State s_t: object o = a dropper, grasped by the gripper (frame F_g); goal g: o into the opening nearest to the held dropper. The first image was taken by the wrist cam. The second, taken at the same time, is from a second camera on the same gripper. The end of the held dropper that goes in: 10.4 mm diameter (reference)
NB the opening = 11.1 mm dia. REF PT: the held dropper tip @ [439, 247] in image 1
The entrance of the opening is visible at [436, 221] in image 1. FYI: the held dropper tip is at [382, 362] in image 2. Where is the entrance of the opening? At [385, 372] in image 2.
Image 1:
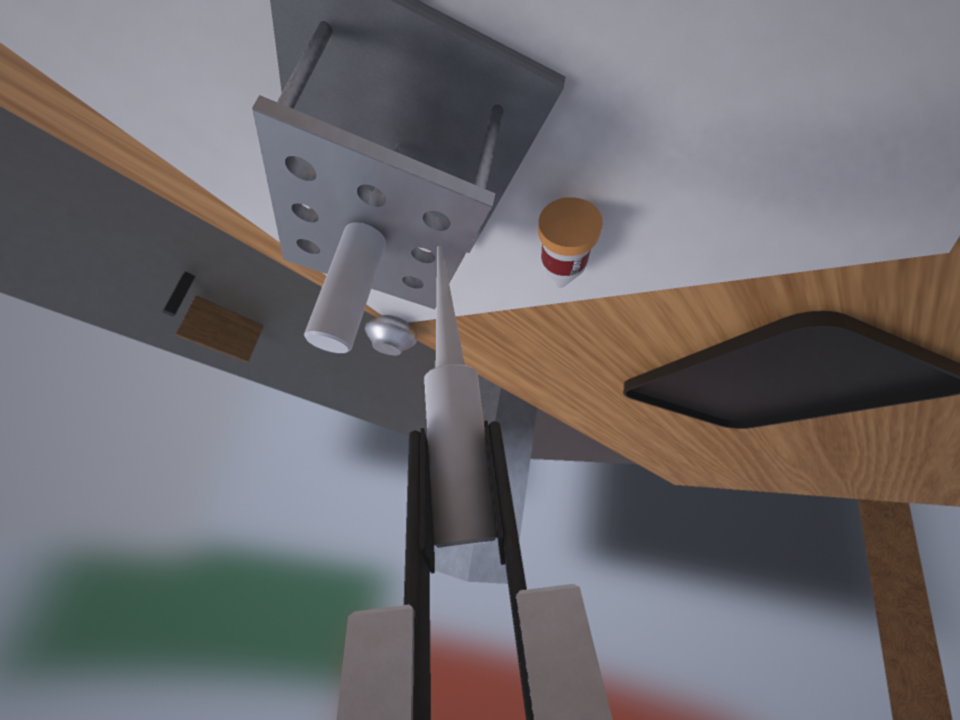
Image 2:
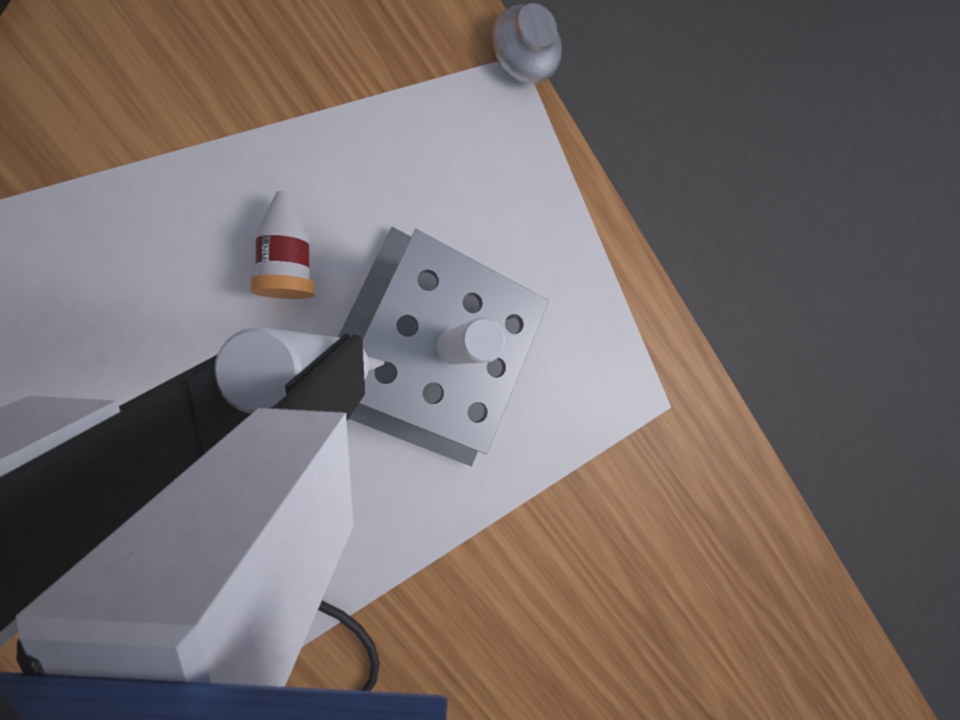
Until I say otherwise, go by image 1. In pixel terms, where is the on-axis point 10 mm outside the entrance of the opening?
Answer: [430, 241]

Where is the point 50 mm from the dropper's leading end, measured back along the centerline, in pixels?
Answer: [449, 361]

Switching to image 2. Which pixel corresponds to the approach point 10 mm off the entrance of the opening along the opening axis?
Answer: [387, 372]

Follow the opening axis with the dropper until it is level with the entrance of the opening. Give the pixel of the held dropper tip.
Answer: [380, 363]

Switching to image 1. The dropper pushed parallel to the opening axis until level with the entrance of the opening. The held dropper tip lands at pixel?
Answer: [444, 230]

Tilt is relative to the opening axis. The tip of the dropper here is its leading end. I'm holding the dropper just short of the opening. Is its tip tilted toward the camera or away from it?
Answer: Away from the camera.

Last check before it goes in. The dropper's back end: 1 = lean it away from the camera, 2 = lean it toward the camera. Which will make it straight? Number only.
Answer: 1

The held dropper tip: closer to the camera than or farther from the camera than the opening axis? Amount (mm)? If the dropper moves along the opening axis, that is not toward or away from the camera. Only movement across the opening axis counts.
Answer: Farther, 3.7 mm

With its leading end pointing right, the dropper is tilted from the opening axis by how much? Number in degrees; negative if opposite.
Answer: -15

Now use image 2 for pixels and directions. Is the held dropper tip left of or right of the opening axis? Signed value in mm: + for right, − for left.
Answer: -2.5

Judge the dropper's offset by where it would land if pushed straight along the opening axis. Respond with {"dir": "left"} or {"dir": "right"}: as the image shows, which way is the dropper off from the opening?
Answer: {"dir": "left"}
